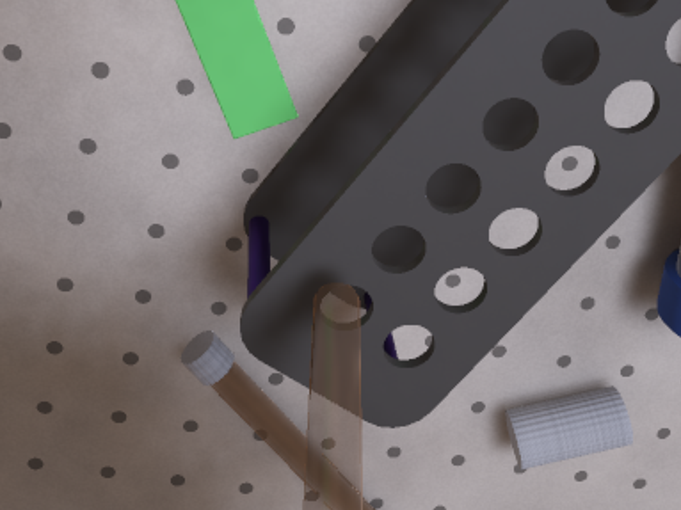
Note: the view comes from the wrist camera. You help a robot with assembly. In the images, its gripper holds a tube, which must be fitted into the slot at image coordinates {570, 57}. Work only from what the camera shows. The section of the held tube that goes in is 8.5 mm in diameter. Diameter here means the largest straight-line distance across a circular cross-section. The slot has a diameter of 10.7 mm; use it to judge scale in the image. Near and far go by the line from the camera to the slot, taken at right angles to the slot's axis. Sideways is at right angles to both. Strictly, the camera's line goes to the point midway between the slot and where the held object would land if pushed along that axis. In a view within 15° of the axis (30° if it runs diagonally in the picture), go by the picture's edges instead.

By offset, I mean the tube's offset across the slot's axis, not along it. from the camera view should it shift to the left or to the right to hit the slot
to the right
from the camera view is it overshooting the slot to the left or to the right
to the left
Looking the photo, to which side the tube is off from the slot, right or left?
Left
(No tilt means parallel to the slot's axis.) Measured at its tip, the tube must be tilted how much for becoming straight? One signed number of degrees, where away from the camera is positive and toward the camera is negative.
+6°
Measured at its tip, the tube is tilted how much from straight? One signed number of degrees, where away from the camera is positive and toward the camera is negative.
-6°
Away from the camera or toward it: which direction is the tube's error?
Away from the camera.
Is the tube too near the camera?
No
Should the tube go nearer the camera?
Yes
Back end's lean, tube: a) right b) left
b
